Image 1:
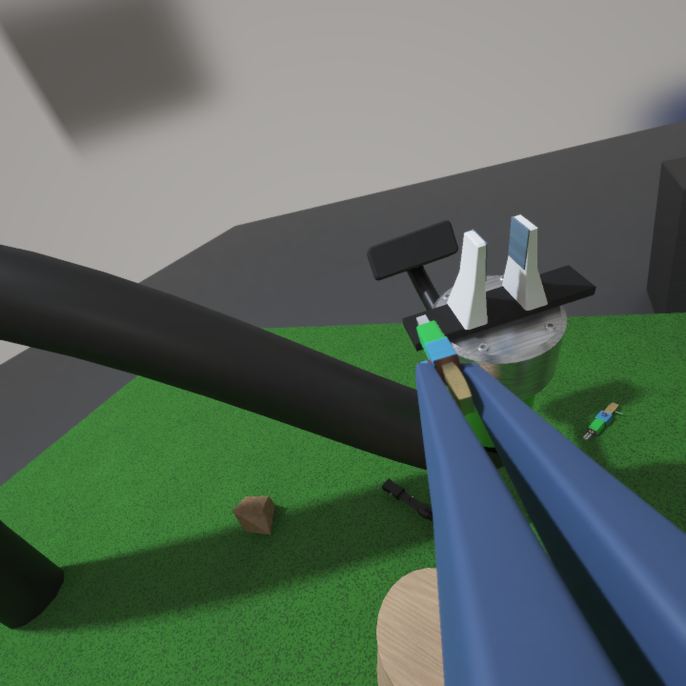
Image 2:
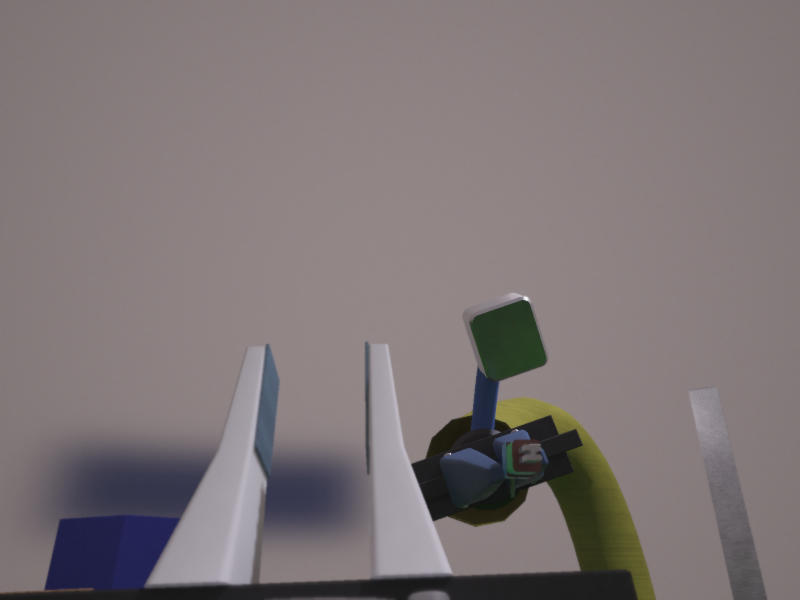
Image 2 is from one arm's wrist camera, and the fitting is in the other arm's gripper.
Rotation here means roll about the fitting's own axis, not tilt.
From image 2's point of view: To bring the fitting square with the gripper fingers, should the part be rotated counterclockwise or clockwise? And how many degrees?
19.3 deg counterclockwise
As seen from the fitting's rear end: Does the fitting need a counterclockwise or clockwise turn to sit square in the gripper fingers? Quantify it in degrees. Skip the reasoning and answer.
19.3 deg clockwise
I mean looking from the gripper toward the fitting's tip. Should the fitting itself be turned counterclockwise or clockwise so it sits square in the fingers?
Clockwise
